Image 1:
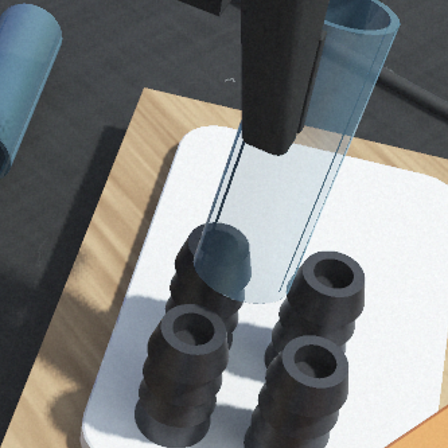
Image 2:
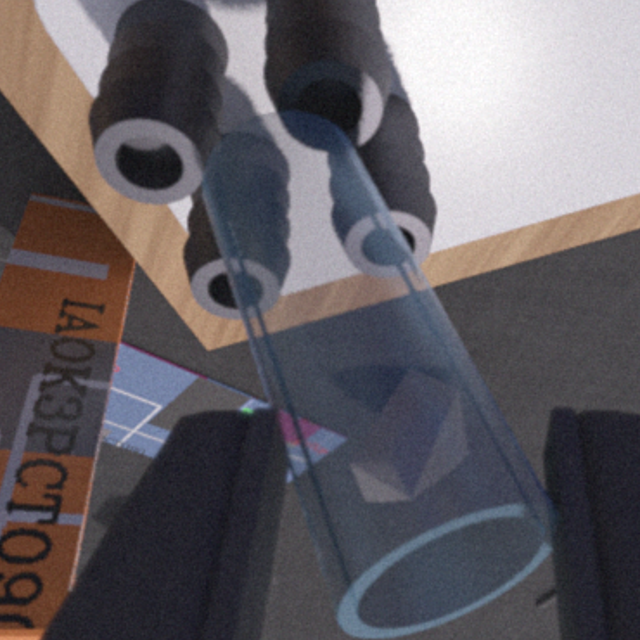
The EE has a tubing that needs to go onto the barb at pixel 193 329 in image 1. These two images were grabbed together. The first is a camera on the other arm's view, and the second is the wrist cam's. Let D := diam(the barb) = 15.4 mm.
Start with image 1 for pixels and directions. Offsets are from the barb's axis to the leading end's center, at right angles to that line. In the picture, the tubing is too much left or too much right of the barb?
Too much right

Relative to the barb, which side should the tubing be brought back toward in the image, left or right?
Left

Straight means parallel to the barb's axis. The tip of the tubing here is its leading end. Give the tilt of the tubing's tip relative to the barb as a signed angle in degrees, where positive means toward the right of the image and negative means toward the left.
-5°

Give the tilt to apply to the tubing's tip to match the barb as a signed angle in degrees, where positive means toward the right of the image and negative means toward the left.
+5°

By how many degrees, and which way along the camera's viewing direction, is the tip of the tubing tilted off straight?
14° toward the camera

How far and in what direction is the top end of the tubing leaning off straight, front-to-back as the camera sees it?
14° away from the camera

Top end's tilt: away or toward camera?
away

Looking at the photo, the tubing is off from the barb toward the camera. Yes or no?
No

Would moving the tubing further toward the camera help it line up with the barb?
Yes

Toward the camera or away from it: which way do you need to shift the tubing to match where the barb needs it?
Toward
